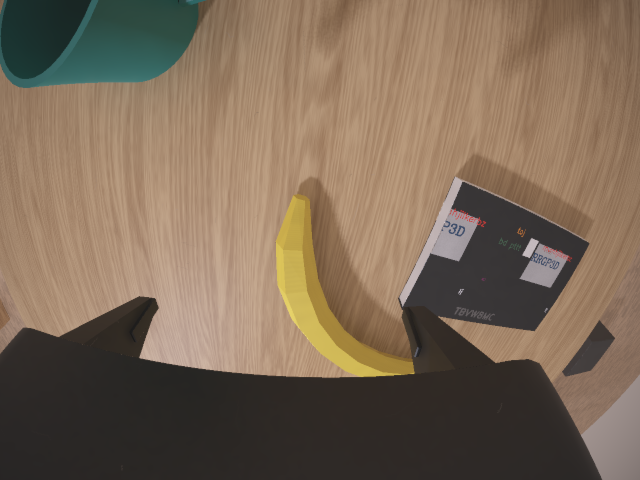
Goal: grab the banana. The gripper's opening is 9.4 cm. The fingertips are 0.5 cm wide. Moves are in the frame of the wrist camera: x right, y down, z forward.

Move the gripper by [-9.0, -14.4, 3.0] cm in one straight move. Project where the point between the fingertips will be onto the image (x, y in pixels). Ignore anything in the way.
[146, 48]

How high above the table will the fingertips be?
-1.3 cm

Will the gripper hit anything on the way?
Yes.
